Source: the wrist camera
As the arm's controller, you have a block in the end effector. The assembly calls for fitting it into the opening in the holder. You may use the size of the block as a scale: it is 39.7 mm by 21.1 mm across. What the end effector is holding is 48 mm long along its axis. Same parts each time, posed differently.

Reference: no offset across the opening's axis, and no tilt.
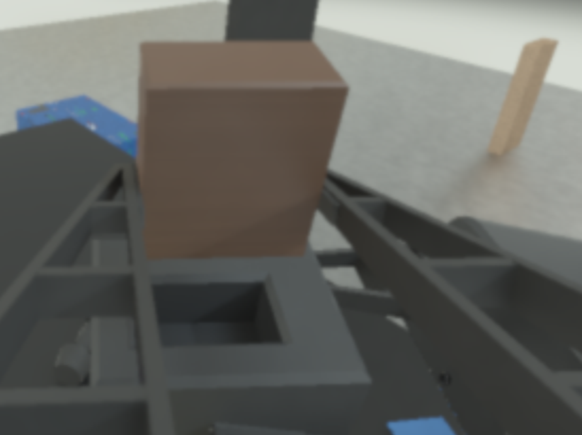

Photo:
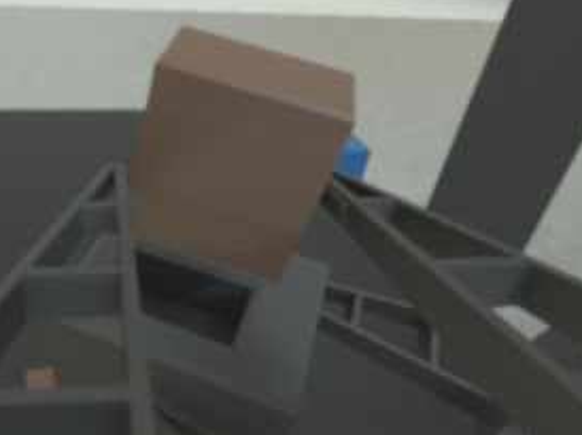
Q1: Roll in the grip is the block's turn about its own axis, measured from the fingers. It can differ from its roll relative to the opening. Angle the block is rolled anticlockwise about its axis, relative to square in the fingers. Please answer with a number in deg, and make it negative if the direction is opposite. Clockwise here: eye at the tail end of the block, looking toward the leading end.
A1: -21
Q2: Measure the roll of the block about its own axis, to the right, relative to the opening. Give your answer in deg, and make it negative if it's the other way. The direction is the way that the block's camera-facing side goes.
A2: 6
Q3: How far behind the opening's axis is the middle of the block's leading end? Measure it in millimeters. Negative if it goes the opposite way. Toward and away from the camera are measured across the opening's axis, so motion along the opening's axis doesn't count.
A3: -5.8
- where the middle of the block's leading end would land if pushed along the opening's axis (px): (196, 306)
